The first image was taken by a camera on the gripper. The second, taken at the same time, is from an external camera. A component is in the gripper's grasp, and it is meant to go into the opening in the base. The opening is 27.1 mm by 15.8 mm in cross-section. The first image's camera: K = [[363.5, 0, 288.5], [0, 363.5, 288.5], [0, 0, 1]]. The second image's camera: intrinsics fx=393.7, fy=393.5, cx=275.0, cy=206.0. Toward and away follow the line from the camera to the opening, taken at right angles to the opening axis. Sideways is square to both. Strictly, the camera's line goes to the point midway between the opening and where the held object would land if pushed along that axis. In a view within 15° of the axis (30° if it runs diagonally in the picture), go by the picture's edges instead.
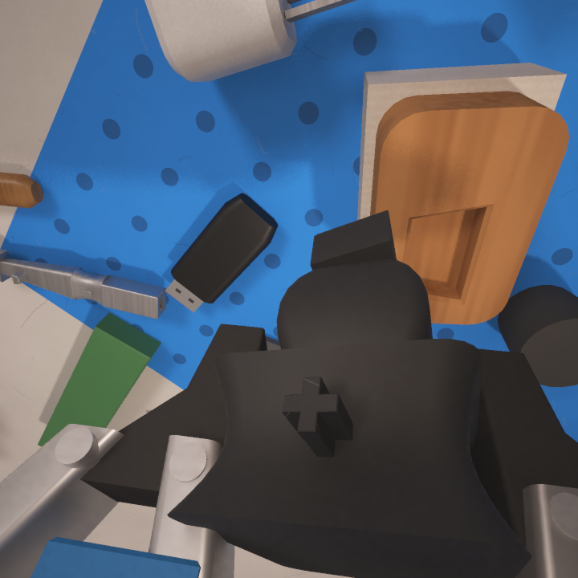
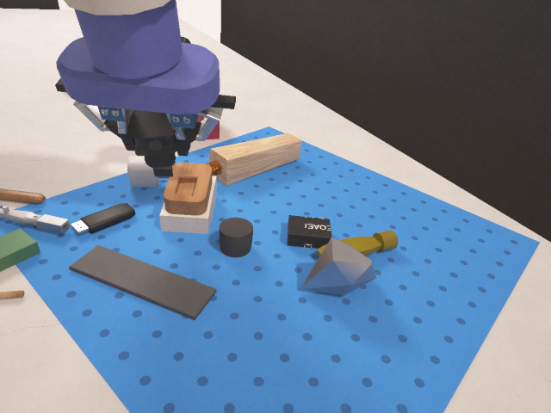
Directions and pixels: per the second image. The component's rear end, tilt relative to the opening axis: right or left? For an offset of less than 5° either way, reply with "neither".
neither
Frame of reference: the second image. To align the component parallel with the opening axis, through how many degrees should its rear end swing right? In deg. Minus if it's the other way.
4
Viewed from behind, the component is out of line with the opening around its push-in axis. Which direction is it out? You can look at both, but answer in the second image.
Counterclockwise
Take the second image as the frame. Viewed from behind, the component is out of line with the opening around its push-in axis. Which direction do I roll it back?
Clockwise
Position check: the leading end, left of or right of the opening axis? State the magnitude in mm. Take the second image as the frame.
left, 17.6 mm
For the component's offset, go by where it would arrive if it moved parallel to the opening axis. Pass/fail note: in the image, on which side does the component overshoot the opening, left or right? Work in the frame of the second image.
Left
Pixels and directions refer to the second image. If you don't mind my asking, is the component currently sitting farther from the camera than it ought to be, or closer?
farther
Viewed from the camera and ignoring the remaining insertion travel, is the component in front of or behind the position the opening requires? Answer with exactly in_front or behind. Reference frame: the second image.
behind
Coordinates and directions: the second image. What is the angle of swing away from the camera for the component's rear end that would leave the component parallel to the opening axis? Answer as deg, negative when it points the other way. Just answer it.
10
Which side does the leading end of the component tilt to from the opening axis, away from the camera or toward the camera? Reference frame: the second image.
away
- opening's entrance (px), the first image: (439, 259)
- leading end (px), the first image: (360, 262)
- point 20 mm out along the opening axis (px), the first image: (458, 312)
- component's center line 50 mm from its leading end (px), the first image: (358, 534)
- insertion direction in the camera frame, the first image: [0.13, -0.61, 0.78]
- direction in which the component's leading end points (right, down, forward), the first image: [0.13, -0.74, 0.66]
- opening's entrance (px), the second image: (186, 185)
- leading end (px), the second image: (163, 167)
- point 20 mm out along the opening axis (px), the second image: (184, 166)
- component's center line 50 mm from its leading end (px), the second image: (153, 121)
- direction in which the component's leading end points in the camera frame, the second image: [-0.06, 0.63, 0.78]
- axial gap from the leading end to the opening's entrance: 12.5 mm
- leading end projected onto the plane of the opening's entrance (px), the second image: (164, 179)
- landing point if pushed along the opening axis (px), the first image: (359, 234)
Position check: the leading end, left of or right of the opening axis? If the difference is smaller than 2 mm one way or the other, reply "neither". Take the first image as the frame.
left
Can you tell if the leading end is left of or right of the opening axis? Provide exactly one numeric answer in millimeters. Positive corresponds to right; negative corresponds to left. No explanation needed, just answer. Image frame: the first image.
-17.2
